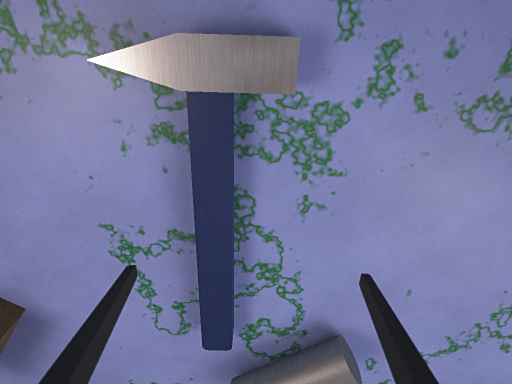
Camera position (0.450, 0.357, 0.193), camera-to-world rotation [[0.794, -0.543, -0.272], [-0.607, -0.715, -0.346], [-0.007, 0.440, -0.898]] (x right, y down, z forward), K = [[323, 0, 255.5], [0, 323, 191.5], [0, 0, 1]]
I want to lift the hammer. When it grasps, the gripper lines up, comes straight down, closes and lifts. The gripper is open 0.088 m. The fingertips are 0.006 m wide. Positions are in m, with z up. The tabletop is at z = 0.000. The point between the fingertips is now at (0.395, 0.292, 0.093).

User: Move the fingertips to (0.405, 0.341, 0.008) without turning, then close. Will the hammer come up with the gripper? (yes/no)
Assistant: yes
